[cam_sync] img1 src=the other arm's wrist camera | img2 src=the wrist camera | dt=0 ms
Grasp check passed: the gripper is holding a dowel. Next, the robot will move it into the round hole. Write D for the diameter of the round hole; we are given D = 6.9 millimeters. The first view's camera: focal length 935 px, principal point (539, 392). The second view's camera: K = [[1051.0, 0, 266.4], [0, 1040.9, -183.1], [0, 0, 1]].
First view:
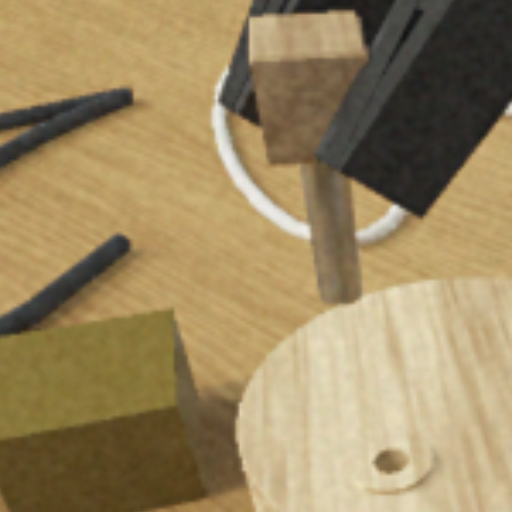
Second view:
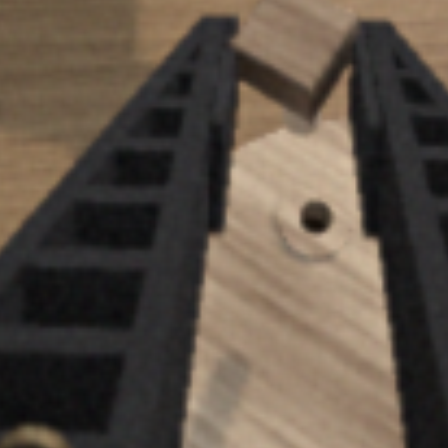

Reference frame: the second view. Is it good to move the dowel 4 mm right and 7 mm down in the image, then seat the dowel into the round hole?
Not yet. Tilt the dowel's top 3° right, pivoting on its lower end. Then make that move, and guide it straight in.

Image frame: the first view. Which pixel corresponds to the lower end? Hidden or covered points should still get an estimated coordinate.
(341, 293)

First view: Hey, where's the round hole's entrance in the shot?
(391, 460)

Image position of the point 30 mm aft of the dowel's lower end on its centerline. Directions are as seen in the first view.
(316, 106)

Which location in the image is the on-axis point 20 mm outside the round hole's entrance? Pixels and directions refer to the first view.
(379, 376)

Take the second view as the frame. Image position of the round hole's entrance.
(315, 217)

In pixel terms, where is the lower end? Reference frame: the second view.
(302, 118)

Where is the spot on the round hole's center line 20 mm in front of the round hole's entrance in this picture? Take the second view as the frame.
(319, 192)

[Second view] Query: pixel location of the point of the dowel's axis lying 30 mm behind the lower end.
(296, 54)

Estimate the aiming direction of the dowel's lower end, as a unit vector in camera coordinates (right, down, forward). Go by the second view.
[0.06, 0.57, 0.82]

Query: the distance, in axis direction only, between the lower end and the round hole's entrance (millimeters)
42 mm

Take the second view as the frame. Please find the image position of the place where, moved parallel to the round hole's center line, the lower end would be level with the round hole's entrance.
(296, 181)

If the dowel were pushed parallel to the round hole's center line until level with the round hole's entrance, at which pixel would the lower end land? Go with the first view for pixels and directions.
(373, 491)

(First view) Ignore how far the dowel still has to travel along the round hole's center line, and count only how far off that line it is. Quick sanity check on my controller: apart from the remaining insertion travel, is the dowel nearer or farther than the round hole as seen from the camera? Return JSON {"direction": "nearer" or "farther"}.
{"direction": "nearer"}

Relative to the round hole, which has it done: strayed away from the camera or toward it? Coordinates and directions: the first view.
toward

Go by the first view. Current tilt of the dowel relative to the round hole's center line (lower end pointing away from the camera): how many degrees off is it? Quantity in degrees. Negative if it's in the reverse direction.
3

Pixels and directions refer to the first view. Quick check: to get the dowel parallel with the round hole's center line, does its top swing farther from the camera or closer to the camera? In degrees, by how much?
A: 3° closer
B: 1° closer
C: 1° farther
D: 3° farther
D
